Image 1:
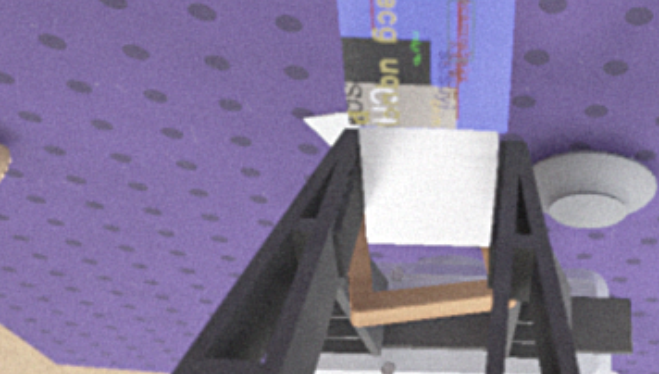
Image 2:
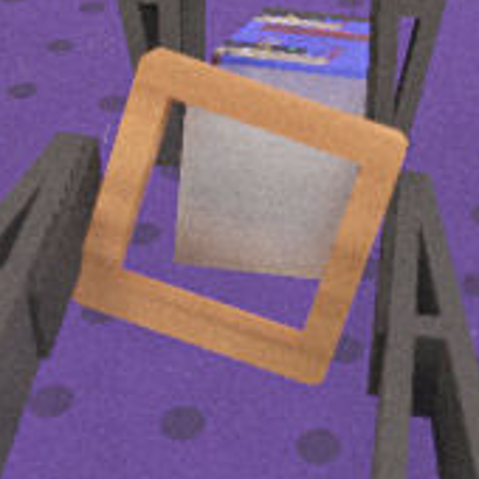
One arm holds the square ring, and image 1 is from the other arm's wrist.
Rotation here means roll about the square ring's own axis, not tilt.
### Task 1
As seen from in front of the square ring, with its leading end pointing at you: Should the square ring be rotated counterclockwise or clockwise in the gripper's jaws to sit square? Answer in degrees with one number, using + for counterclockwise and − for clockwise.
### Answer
-13
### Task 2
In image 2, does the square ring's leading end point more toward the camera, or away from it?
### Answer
away
